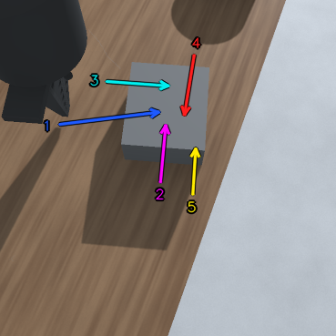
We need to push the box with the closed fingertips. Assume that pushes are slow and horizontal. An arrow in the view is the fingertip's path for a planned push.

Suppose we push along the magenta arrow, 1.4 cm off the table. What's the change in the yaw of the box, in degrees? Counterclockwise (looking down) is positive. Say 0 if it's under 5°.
0
